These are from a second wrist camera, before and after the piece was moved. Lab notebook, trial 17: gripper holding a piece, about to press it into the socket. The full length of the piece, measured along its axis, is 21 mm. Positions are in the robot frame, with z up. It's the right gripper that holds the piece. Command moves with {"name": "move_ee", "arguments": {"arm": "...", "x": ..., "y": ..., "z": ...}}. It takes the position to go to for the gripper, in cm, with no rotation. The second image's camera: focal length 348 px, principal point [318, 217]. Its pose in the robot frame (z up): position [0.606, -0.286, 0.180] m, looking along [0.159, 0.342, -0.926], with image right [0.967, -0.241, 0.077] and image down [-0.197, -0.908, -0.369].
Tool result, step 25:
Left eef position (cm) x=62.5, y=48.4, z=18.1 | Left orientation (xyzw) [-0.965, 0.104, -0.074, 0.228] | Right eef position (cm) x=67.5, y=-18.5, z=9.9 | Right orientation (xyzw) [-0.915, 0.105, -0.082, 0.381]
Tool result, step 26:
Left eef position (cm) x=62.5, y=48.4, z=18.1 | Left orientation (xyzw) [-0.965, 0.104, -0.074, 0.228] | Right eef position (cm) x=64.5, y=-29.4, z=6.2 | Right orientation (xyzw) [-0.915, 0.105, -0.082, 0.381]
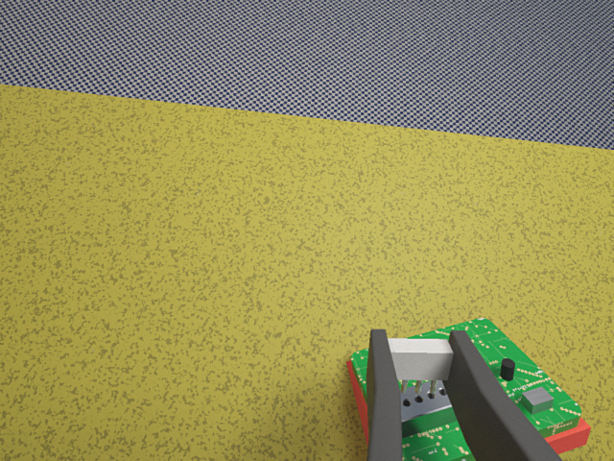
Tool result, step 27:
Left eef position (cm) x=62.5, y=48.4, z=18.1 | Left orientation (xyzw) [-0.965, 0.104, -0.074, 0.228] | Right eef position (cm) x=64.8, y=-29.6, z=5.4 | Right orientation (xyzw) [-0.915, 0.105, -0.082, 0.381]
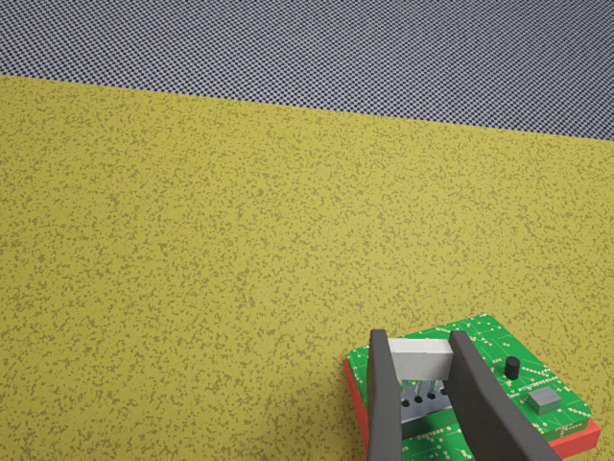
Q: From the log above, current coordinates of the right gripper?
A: x=64.8, y=-29.6, z=5.4
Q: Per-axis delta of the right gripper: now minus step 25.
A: x=-2.7, y=-11.1, z=-4.5
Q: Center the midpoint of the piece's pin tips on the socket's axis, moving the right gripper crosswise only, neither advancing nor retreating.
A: {"name": "move_ee", "arguments": {"arm": "right", "x": 65.3, "y": -29.6, "z": 5.4}}
